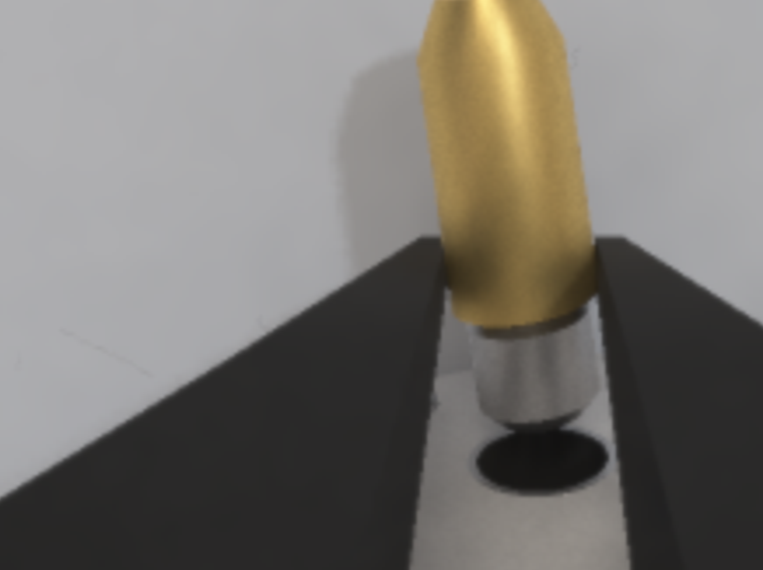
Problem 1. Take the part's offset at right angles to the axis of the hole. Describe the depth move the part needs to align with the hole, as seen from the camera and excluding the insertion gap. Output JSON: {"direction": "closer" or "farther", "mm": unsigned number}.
{"direction": "closer", "mm": 5}

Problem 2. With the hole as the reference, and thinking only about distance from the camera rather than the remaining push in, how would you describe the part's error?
Further from the camera than the target

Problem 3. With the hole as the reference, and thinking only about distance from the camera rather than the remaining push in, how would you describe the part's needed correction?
Closer to the camera

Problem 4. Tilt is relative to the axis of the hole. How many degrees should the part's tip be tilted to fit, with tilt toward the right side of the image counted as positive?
-6.1°
